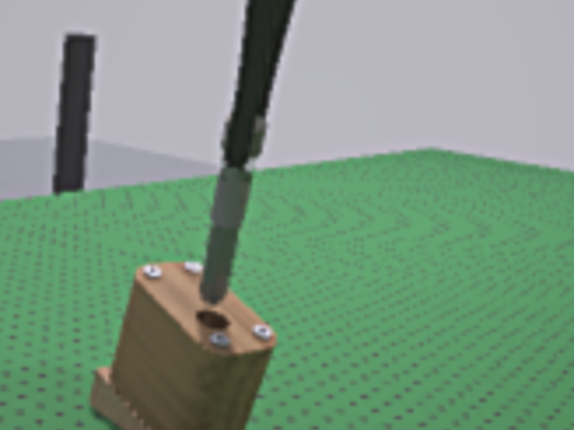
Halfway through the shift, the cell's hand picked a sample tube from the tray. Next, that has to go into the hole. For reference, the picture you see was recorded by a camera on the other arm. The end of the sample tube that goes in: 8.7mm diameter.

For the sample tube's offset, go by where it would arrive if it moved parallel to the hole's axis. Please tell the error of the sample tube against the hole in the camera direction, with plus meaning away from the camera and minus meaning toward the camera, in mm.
+5 mm
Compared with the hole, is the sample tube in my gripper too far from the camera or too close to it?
It's too far from the camera.
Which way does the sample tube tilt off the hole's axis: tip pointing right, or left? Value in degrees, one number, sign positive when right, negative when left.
5
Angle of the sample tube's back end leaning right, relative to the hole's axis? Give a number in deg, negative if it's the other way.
-5
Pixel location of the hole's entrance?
(213,319)
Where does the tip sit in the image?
(210,303)
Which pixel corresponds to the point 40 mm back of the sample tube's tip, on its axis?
(235,177)
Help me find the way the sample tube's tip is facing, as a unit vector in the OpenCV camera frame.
[-0.21, 0.89, 0.41]
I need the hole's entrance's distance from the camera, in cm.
24.8 cm
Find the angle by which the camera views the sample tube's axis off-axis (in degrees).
53 degrees
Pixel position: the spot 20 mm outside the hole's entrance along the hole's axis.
(233,256)
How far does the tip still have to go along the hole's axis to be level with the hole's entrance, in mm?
2 mm
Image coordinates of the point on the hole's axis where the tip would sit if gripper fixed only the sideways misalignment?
(215,314)
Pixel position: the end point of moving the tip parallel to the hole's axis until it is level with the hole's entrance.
(208,309)
